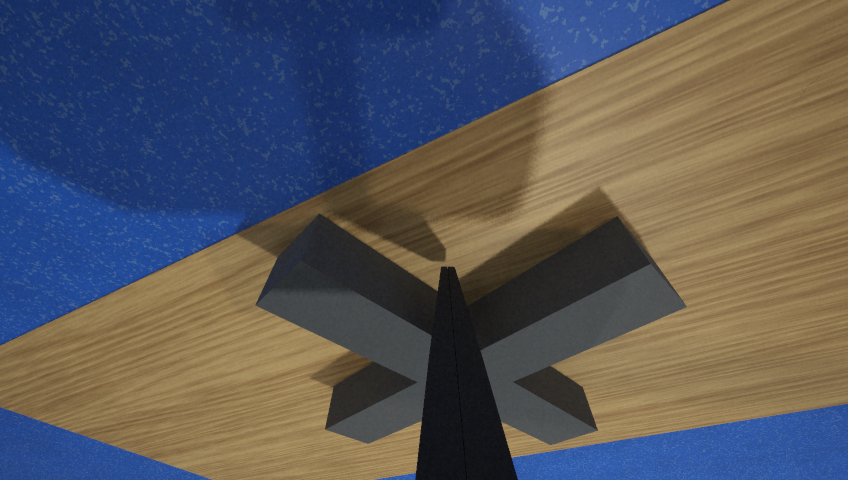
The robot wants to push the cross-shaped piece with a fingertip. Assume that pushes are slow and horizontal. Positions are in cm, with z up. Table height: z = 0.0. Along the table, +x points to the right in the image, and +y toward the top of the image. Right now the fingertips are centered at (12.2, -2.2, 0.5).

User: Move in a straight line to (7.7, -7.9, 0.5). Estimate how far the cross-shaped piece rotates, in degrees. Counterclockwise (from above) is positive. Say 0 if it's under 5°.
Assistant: 37

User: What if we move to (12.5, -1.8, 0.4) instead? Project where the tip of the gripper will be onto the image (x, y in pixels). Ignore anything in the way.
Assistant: (457, 260)

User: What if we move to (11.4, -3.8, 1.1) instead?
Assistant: (427, 310)
